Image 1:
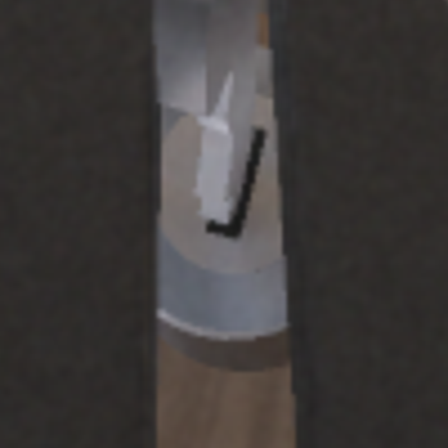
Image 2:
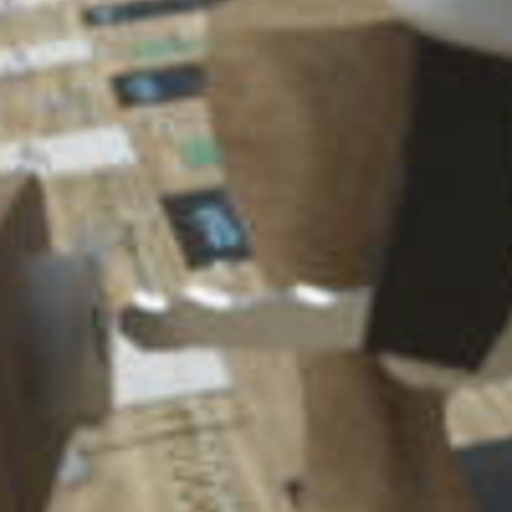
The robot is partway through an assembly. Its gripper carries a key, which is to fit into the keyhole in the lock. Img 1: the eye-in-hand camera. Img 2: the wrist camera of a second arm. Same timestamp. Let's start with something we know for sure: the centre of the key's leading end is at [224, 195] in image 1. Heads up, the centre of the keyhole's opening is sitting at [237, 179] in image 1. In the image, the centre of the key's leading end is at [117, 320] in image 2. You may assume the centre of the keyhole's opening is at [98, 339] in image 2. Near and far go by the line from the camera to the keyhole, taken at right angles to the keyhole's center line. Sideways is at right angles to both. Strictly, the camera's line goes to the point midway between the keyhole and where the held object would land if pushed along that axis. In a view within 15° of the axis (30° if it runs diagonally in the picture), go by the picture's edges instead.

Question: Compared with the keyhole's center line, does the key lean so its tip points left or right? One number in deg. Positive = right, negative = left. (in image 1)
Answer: -7
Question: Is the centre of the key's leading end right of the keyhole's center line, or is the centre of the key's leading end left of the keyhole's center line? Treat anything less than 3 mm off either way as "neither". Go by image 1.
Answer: neither
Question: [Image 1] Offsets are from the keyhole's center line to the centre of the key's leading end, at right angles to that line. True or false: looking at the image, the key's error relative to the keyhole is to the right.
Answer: False
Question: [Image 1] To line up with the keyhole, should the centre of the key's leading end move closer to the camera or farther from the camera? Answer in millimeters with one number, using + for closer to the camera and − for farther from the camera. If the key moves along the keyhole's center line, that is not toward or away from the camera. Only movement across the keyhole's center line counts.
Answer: -2
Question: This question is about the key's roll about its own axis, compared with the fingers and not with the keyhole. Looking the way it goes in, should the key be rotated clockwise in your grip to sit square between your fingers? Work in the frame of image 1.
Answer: No
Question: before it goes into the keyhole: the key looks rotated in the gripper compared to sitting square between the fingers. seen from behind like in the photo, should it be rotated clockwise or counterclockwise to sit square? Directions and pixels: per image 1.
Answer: counterclockwise
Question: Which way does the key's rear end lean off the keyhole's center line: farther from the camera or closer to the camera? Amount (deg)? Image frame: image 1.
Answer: 4° closer
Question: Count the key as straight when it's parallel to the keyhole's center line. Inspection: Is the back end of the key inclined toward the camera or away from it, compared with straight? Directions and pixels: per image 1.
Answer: The back end is inclined 4° toward the camera.
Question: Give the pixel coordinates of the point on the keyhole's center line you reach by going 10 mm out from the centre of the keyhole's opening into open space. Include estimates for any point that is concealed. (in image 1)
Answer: [219, 127]
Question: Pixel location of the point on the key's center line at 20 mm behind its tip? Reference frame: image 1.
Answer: [225, 89]
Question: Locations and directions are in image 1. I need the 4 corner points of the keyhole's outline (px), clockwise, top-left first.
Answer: [234, 122], [268, 129], [239, 240], [204, 231]
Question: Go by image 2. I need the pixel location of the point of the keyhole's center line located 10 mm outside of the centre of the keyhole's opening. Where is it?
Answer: [174, 331]
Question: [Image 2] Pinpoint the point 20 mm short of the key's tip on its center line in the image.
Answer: [269, 316]
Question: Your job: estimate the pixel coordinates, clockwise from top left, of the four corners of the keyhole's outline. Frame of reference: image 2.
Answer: [94, 303], [105, 365], [102, 375], [91, 311]
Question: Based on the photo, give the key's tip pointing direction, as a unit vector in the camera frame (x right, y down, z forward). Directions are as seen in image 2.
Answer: [-1.00, 0.01, 0.08]
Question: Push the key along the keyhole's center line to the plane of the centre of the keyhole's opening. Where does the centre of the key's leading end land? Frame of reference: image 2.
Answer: [95, 322]
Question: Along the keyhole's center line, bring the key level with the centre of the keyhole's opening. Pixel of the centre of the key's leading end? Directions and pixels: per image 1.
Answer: [230, 209]
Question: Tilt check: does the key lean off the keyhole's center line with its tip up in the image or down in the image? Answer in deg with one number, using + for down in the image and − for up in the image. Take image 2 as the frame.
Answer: -4
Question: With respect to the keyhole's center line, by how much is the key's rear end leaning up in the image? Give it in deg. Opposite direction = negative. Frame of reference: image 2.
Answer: -4
